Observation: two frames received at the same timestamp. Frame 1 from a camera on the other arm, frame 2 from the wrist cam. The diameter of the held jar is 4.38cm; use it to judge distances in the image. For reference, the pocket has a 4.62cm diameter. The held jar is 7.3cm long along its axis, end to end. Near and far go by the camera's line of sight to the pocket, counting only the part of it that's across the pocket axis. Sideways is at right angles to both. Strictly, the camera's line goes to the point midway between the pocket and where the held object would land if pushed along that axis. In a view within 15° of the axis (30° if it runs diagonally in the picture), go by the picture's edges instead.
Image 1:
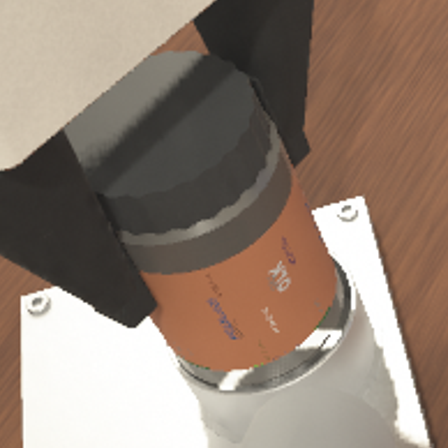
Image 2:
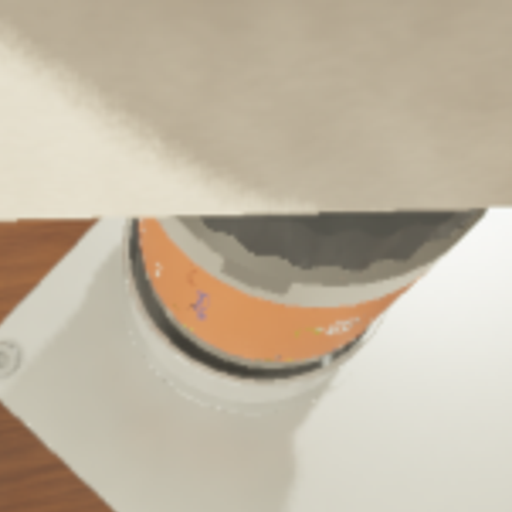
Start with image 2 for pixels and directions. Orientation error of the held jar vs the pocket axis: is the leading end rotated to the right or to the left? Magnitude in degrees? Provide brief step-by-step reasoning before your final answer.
Leading end at (267, 243)
10 mm back along its center line: (273, 226)
If it were straight, that would be at (273, 226)
The difference has a component of 0.2 px to the right
At about 6.14 px/mm, that's 0.2 / 6.14 = 0.0 mm
Its back end leans asin(0.0 / 10) = 0° that way
Answer: 0 degrees
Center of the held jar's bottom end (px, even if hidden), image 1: (259, 314)
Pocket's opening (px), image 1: (261, 311)
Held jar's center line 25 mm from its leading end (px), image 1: (228, 256)
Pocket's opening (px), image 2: (260, 246)
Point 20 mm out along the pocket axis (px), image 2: (273, 209)
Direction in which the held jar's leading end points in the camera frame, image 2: [-0.01, 0.33, 0.94]
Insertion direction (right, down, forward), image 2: [-0.01, 0.33, 0.94]
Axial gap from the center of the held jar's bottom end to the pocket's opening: 0.2 mm
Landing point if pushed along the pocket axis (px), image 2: (266, 243)
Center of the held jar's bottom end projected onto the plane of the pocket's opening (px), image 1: (260, 315)

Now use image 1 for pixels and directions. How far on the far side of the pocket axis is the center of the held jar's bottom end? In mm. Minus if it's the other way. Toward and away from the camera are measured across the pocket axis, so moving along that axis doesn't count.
-0.9
